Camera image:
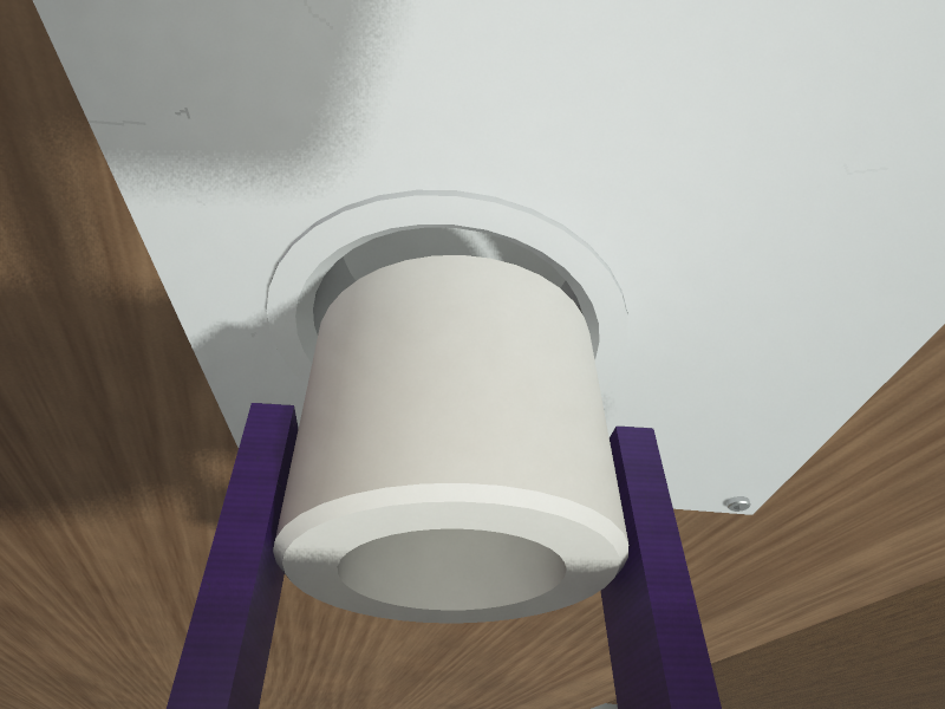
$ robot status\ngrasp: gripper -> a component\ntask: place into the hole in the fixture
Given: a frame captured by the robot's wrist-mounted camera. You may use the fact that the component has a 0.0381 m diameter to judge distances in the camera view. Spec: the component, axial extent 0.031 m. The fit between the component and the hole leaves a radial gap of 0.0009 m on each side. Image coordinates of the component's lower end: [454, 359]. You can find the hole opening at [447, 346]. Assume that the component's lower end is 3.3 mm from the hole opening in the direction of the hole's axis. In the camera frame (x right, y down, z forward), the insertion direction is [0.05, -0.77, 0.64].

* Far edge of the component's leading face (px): [447, 431]
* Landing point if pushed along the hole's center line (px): [456, 341]

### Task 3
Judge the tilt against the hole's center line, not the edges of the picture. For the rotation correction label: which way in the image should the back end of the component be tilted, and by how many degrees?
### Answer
Left, 3°

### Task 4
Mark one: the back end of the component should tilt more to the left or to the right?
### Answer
left
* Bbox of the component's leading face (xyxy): [317, 255, 589, 431]
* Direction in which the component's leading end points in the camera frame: [-0.01, -0.77, 0.63]

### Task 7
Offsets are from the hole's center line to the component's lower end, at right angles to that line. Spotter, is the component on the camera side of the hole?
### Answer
Yes

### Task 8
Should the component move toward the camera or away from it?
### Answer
away
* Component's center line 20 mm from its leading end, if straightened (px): [443, 487]
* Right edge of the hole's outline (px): [581, 359]
